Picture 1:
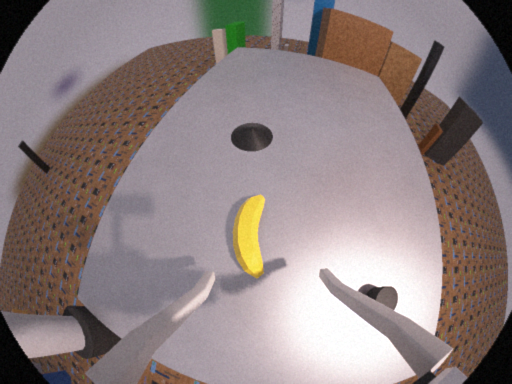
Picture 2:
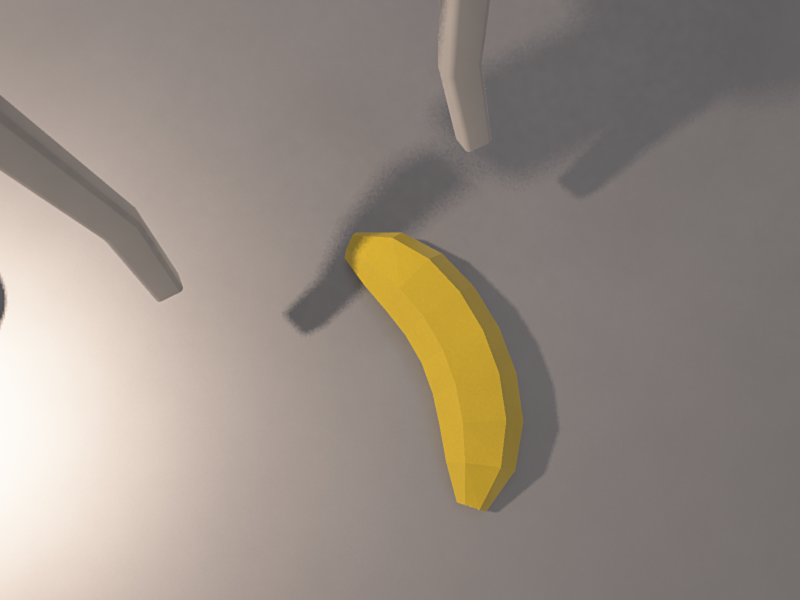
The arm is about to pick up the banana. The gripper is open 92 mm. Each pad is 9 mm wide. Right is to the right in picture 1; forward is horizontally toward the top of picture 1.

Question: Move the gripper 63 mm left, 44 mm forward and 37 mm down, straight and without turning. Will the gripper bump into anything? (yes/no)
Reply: yes

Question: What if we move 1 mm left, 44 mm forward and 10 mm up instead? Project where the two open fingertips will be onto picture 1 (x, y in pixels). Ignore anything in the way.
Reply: [214, 225] and [317, 223]

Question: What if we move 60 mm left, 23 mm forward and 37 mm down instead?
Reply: [173, 252] and [252, 256]

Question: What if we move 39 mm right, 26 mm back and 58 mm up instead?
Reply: [262, 322] and [399, 294]

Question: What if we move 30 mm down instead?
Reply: [221, 276] and [309, 274]

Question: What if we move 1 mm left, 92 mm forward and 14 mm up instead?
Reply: [218, 176] and [311, 176]

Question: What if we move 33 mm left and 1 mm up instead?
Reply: [180, 272] and [283, 276]

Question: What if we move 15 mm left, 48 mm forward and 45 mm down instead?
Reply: [213, 235] and [290, 235]
